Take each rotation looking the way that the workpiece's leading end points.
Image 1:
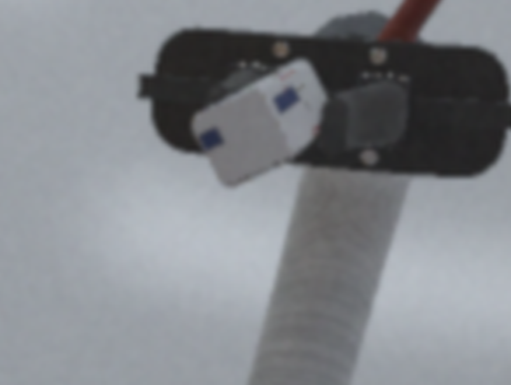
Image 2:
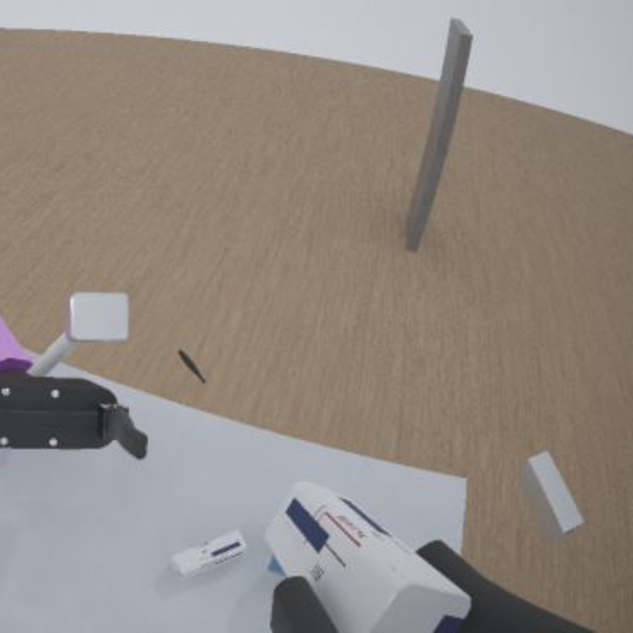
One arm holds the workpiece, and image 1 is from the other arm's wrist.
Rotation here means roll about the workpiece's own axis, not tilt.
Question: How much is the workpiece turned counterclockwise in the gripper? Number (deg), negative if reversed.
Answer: -31

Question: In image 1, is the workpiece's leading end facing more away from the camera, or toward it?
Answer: toward
